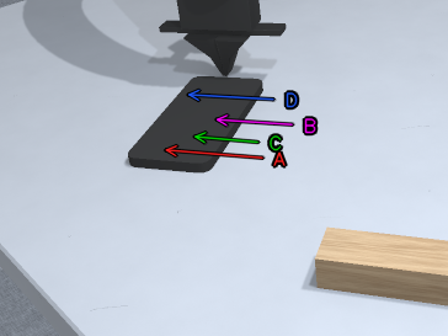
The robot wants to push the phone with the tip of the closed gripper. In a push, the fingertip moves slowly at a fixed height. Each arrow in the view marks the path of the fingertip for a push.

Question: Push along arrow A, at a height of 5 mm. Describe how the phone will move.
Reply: It slides, and turns clockwise by about 25° (seen from above).

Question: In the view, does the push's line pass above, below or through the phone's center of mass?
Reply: Below it

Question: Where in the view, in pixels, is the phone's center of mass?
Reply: (200, 119)

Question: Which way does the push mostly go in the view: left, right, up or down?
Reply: left

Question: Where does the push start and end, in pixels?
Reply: From (262, 157) to (166, 150)
